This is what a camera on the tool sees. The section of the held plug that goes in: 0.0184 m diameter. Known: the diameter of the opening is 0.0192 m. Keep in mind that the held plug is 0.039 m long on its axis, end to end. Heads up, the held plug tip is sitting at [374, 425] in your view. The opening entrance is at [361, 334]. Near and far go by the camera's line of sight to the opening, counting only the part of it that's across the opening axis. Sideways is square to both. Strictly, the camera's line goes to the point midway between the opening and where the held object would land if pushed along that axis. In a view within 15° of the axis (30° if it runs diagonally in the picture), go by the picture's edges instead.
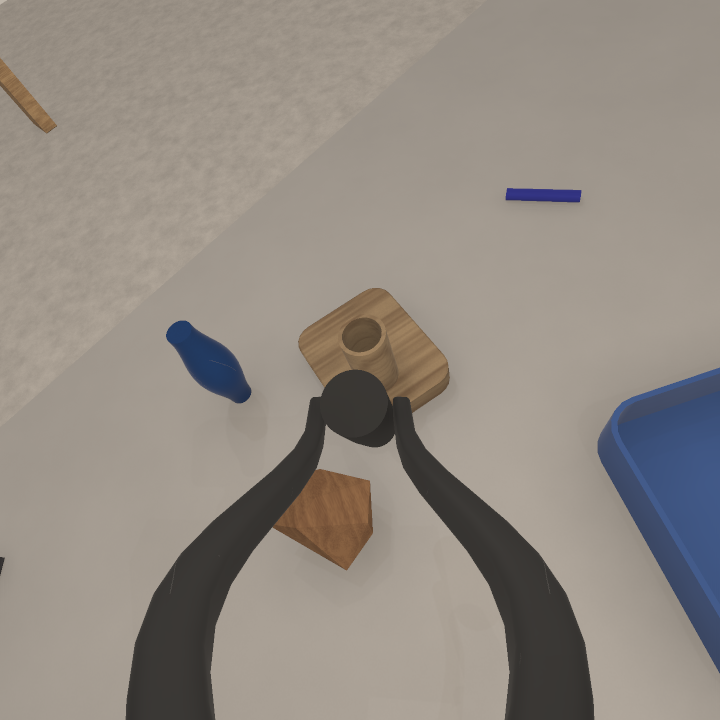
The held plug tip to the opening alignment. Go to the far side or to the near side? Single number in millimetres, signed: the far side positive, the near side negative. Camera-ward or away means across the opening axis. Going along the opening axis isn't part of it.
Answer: 58
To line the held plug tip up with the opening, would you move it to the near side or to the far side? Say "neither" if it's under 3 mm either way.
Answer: far side
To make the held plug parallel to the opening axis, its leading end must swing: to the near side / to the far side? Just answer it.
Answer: near side
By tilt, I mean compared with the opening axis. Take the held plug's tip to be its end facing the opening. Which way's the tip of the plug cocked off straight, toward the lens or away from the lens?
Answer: Away
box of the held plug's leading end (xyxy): [353, 404, 396, 447]
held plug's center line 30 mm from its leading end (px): [359, 409]
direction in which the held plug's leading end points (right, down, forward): [0.18, 0.29, 0.94]
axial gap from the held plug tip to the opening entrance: 29 mm
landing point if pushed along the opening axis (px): [388, 451]
